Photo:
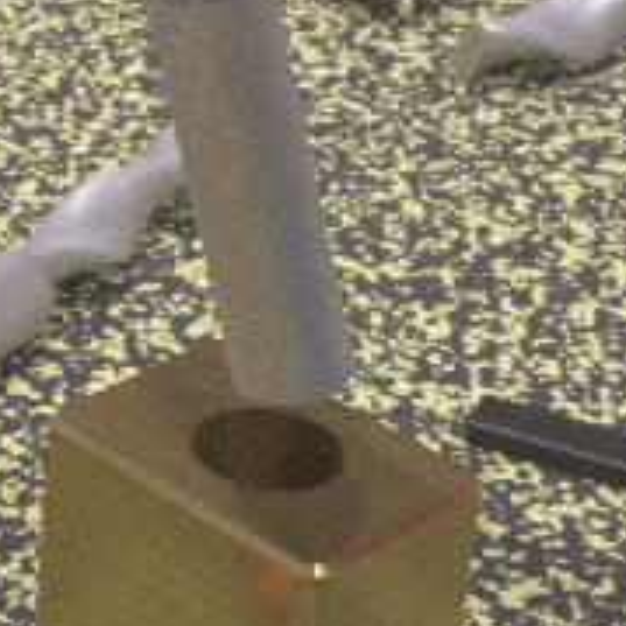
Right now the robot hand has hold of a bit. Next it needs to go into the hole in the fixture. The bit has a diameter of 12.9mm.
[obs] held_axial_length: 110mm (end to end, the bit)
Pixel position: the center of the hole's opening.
[267, 448]
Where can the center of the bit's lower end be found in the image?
[297, 382]
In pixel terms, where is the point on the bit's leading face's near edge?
[294, 408]
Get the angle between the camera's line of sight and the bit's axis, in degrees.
58.1°
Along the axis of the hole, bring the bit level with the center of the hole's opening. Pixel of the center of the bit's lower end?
[287, 469]
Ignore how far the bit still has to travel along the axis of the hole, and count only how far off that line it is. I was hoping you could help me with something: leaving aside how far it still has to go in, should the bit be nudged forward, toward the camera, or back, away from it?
back
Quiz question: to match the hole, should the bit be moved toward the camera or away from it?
Away from it
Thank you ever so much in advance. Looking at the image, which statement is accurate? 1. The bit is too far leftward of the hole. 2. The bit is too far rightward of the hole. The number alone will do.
2
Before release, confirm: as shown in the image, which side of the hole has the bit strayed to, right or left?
Right
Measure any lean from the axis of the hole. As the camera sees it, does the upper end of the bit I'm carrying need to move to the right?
Yes
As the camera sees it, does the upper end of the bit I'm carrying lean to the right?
No
